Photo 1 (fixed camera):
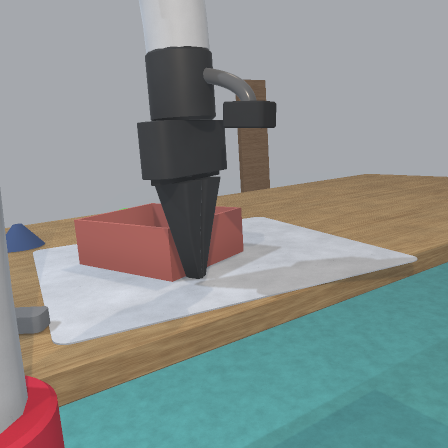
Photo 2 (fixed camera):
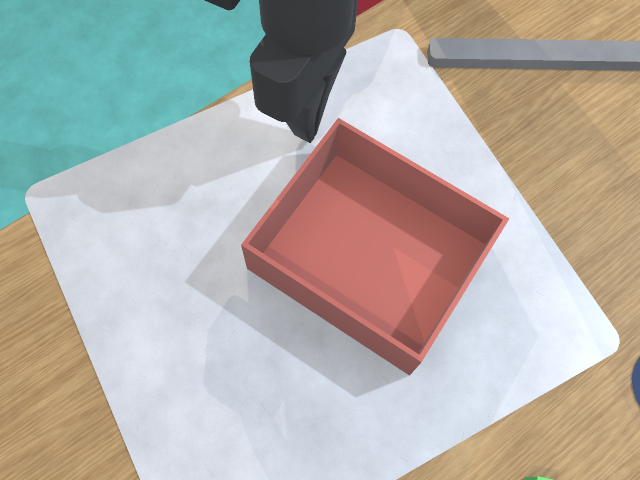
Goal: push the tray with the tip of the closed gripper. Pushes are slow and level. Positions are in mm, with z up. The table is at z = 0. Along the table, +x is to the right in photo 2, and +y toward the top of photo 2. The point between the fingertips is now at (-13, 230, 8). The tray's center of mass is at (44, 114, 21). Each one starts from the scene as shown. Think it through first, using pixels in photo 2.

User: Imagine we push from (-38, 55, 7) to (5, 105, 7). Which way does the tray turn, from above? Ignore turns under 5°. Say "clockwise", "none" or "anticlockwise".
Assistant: Center of mass: (372, 248)
Path: (273, 320) to (325, 263)
Looking along the push, its line passes 24 mm left of the center of mass.
Pushing on the left turns it clockwise.
Answer: clockwise

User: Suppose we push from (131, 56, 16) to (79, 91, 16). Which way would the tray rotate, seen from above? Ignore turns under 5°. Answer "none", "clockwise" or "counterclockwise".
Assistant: Center of mass: (372, 248)
Path: (478, 317) to (412, 276)
The line of the push goes through the center of mass.
That leaves almost no lever to turn it.
Answer: none

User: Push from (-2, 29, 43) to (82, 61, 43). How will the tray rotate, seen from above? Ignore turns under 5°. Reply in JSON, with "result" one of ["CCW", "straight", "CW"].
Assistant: Center of mass: (372, 248)
Path: (318, 341) to (424, 301)
Looking along the push, its line passes 63 mm right of the center of mass.
Pushing on the right turns it counterclockwise.
Answer: {"result": "CCW"}

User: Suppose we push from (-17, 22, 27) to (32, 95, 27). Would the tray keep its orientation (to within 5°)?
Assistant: Center of mass: (372, 248)
Path: (298, 355) to (358, 267)
The line of the push goes through the center of mass.
That leaves almost no lever to turn it.
Answer: Yes.

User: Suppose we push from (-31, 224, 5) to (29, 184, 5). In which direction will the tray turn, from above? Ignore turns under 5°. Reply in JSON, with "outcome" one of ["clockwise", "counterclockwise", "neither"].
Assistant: Center of mass: (372, 248)
Path: (286, 142) to (351, 182)
Looking along the push, its line passes 49 mm left of the center of mass.
Pushing on the left turns it clockwise.
Answer: {"outcome": "clockwise"}

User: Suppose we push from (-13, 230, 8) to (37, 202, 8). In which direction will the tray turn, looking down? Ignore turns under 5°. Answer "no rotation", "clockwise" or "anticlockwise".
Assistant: Center of mass: (372, 248)
Path: (305, 135) to (359, 162)
Looking along the push, its line passes 73 mm left of the center of mass.
Pushing on the left turns it clockwise.
Answer: clockwise
